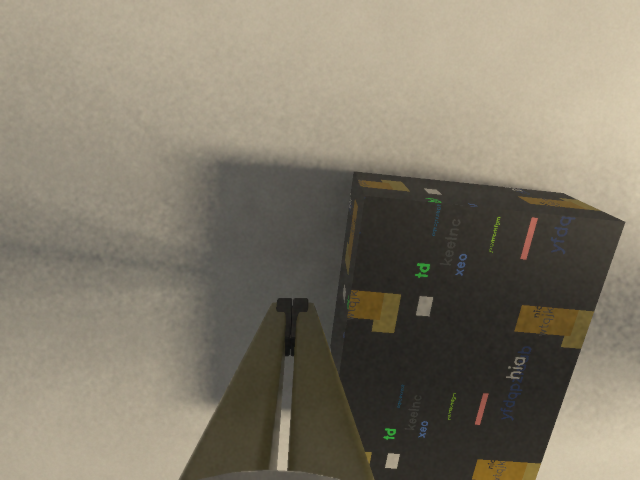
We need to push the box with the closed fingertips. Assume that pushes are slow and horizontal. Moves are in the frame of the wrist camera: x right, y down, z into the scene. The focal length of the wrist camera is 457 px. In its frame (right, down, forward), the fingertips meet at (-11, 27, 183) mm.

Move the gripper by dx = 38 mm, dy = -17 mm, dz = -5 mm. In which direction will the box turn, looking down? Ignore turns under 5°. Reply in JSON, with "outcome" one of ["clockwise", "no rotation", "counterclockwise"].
{"outcome": "clockwise"}

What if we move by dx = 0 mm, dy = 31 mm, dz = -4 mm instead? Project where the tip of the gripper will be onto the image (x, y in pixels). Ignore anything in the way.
(292, 386)
